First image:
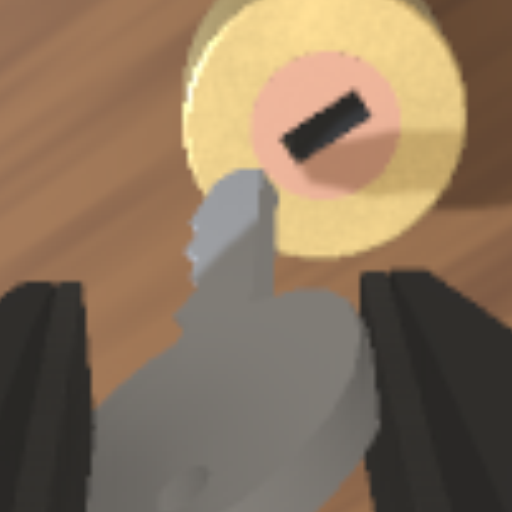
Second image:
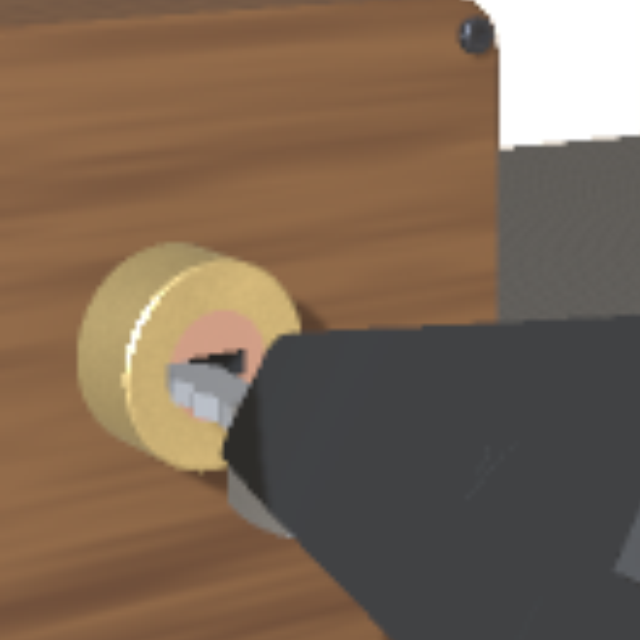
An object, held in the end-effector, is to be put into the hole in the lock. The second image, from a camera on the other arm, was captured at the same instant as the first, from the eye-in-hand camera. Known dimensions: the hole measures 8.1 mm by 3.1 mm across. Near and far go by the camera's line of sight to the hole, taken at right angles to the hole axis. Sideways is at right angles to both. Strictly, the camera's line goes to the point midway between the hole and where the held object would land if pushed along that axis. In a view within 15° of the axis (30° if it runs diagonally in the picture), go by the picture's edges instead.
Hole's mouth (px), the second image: x=217, y=366
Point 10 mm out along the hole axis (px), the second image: x=264, y=385

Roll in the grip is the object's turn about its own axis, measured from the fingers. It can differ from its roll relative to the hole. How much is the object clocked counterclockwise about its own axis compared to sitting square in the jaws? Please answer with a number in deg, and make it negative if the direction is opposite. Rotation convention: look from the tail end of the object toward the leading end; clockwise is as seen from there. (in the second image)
31
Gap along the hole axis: 5.2 mm
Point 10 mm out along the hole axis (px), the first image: x=334, y=164

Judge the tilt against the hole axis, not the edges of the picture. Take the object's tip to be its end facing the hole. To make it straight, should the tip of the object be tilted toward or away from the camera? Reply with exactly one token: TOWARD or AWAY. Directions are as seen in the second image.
TOWARD
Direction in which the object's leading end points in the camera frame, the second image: [-0.45, -0.07, 0.89]
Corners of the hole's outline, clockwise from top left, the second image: x=189, y=358, x=245, y=348, x=245, y=374, x=189, y=384
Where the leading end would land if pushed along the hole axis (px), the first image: x=232, y=167
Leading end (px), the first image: x=234, y=187
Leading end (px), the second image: x=176, y=374
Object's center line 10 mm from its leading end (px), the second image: x=215, y=397
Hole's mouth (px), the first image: x=325, y=127
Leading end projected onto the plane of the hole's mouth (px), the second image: x=153, y=364

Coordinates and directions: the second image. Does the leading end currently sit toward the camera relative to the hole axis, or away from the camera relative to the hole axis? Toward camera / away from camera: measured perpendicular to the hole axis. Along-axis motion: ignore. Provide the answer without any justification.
Toward

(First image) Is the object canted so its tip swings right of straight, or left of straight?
Right
